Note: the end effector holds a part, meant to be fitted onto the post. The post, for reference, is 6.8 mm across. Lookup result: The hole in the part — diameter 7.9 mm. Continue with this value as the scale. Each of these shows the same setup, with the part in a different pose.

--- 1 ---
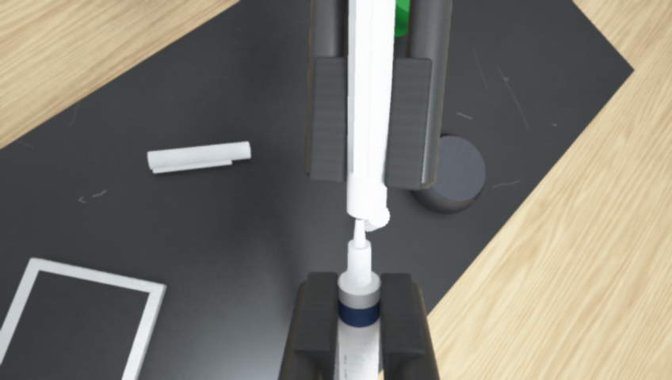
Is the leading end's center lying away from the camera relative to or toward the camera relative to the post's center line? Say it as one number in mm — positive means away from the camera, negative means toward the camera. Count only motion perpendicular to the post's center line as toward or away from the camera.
-1
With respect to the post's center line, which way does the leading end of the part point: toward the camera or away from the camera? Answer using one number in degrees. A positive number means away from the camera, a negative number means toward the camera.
-3.5
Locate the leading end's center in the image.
[366, 211]
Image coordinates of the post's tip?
[359, 218]
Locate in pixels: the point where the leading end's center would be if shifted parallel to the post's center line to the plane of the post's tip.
[366, 220]

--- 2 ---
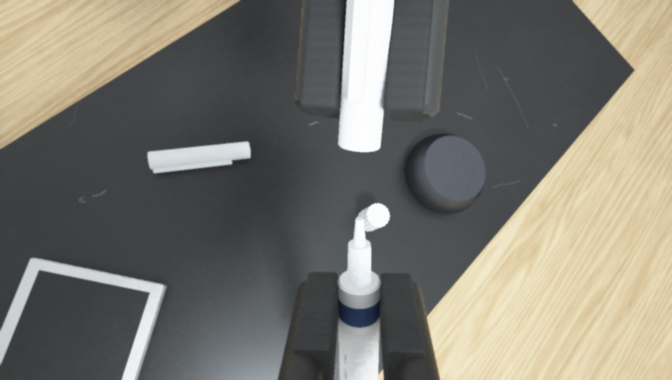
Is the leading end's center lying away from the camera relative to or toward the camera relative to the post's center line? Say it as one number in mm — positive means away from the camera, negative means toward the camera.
-2
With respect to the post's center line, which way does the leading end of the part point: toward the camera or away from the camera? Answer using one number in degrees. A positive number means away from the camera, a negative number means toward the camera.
-4.3
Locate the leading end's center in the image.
[359, 146]
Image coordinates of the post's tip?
[359, 218]
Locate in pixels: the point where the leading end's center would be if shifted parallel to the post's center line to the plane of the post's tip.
[358, 221]

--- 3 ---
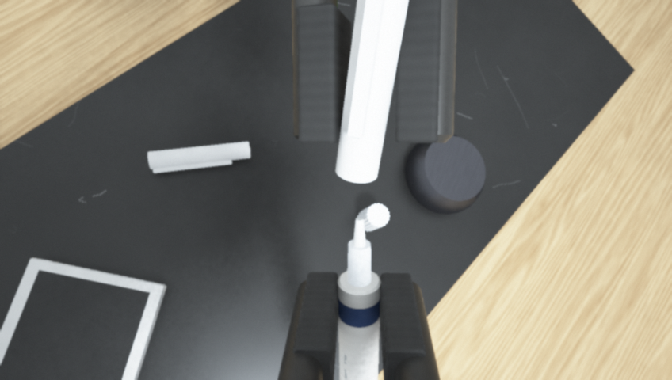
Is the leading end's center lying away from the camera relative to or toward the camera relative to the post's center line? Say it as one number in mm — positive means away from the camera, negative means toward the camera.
-4
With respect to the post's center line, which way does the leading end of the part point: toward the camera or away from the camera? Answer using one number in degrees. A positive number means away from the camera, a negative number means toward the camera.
2.9
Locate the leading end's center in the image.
[356, 174]
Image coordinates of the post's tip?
[359, 218]
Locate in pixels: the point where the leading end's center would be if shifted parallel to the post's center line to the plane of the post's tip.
[356, 226]

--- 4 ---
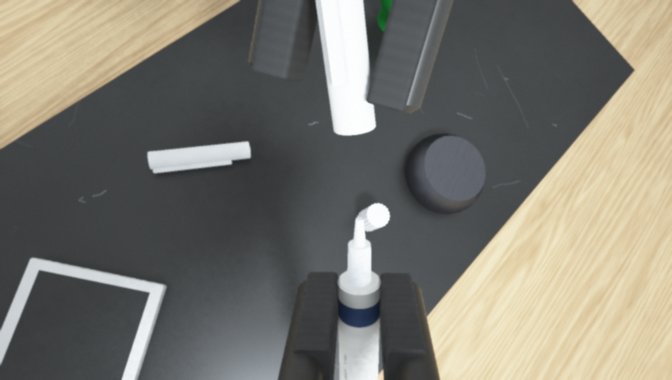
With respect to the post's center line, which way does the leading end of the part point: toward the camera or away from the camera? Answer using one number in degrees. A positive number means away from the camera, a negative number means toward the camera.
-1.2
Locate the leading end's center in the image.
[354, 129]
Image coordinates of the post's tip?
[359, 218]
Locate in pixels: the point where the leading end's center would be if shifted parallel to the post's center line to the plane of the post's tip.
[354, 219]

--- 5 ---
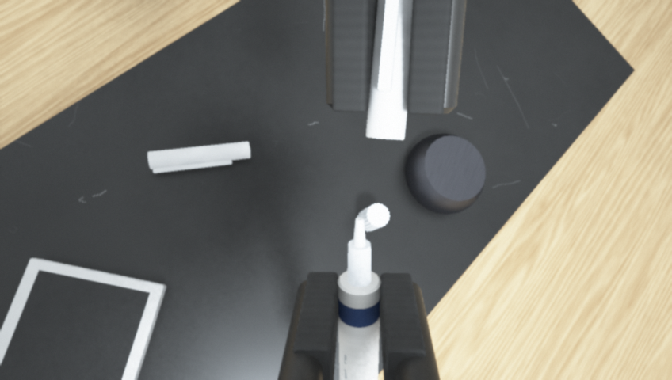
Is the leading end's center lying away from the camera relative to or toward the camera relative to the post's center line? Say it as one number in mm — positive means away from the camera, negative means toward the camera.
9
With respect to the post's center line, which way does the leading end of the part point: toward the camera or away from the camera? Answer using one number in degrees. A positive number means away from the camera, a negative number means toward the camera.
-17.8
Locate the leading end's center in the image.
[384, 138]
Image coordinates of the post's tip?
[359, 218]
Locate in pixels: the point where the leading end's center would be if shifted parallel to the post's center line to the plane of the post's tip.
[382, 204]

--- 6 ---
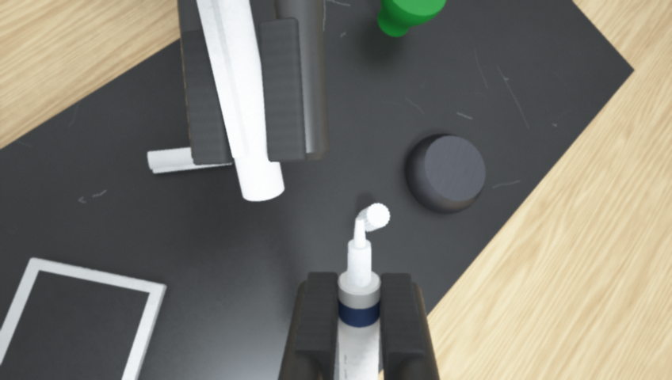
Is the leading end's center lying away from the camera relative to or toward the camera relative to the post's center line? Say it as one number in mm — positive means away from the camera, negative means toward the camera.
-3
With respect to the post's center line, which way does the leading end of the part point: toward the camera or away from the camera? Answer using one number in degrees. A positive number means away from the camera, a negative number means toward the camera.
-1.8
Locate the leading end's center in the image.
[263, 192]
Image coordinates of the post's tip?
[359, 218]
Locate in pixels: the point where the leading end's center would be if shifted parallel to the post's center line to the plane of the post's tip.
[267, 229]

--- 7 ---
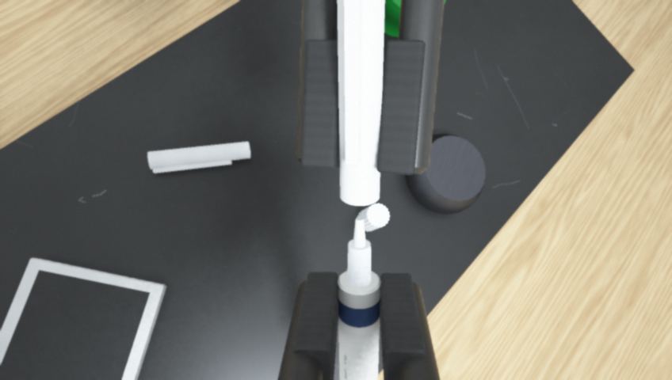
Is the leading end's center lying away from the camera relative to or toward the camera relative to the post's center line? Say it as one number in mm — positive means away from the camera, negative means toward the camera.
0
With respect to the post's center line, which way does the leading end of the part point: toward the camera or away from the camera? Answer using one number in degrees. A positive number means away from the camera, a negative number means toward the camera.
0.0
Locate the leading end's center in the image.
[359, 197]
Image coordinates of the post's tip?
[359, 218]
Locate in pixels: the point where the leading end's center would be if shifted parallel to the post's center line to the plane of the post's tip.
[359, 218]
